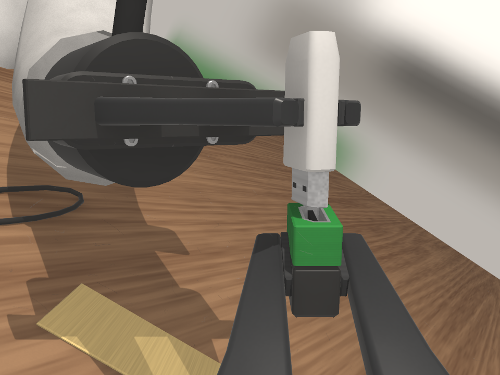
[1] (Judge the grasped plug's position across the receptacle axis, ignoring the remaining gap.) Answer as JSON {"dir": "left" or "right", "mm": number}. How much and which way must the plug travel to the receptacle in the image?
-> {"dir": "right", "mm": 1.6}
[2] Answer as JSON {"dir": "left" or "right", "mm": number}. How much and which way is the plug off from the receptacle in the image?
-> {"dir": "left", "mm": 1.6}
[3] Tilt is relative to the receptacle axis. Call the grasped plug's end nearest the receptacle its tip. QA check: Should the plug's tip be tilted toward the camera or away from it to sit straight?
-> The tip should be tilted 4° away from the camera.
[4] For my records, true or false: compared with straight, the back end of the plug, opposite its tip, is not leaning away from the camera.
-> False
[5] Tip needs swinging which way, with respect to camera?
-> Away from the camera.
